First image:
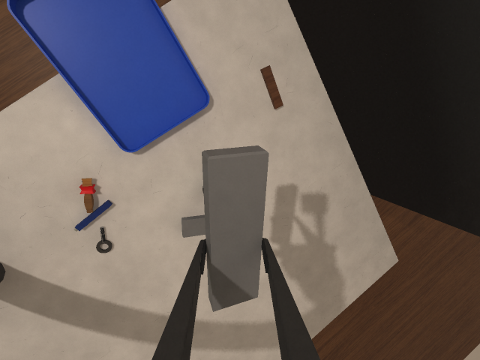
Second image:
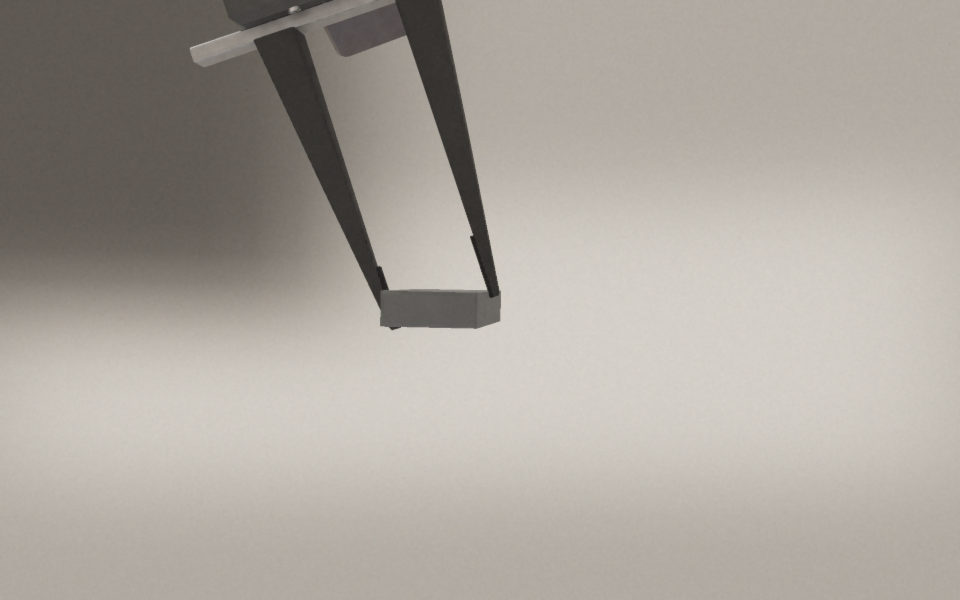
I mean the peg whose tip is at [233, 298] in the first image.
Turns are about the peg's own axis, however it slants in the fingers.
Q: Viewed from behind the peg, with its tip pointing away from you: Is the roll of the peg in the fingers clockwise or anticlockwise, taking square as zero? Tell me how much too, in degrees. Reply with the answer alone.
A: 19 degrees anticlockwise
